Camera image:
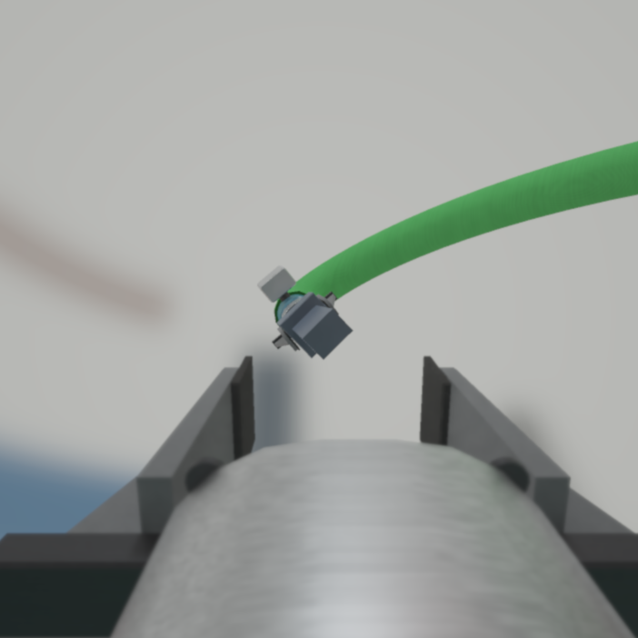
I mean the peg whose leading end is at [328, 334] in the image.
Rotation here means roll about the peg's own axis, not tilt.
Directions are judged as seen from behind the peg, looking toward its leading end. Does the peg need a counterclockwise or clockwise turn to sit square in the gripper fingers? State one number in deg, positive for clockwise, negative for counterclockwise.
-4
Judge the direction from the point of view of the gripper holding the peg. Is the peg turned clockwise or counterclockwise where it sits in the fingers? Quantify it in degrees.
4 deg clockwise
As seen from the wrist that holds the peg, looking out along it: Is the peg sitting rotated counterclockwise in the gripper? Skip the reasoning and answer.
No
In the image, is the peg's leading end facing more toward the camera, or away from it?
Toward
